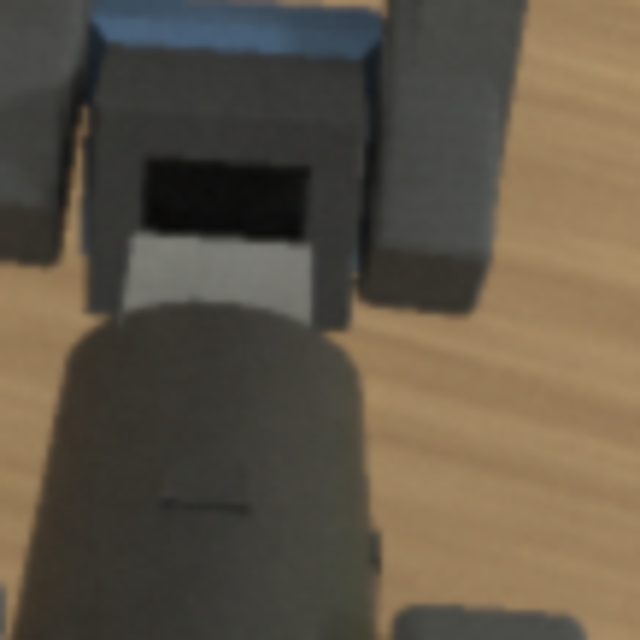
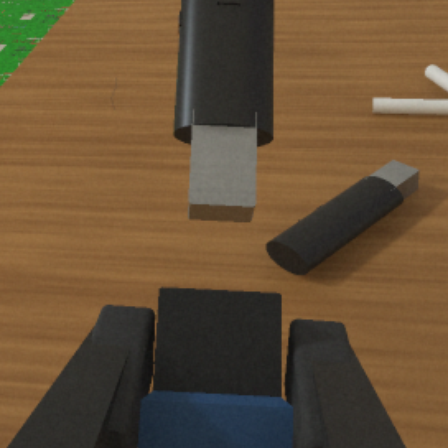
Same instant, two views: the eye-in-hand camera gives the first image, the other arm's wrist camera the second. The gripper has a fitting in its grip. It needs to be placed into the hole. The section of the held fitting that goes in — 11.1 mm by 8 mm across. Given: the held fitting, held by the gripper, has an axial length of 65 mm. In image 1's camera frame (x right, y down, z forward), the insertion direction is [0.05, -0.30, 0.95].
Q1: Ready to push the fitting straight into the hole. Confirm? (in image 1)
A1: Yes. It's lined up and straight, so slide it straight in.
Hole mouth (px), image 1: (223,219)
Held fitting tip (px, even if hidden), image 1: (218,297)
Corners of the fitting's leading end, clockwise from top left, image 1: (138,234), (305,245), (296,359), (132,347)
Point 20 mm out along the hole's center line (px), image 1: (216,324)
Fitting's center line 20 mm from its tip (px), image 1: (210,420)
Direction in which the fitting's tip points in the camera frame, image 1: [0.05, -0.30, 0.95]
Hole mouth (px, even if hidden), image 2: (217,301)
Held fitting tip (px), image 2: (220,213)
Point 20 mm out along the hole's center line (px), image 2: (221,187)
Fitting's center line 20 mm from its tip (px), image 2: (224,108)
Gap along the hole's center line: 15 mm
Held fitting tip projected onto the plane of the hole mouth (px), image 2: (217,301)
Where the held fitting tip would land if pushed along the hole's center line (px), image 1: (223,219)
